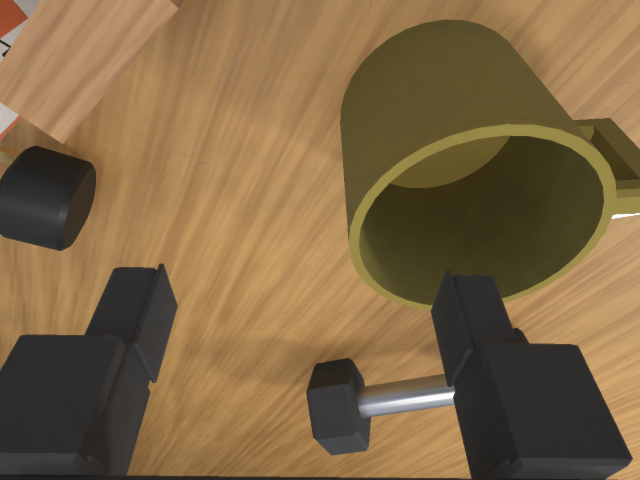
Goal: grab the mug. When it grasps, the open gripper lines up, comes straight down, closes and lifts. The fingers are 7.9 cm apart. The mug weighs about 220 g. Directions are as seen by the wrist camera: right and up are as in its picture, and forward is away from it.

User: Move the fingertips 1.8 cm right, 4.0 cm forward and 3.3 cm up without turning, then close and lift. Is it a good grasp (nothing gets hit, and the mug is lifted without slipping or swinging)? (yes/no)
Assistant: yes

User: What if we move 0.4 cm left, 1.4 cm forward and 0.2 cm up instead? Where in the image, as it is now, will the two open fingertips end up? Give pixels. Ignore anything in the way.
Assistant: (175, 275) and (415, 280)

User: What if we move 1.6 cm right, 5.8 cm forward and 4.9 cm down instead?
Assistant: (256, 384) and (438, 387)

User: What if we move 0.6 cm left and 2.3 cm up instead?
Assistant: (151, 208) and (418, 215)

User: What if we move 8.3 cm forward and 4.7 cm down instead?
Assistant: (230, 362) and (391, 365)

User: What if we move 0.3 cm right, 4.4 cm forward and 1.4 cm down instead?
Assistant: (218, 308) and (415, 312)

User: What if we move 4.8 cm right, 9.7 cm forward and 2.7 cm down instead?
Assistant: (328, 317) and (478, 320)
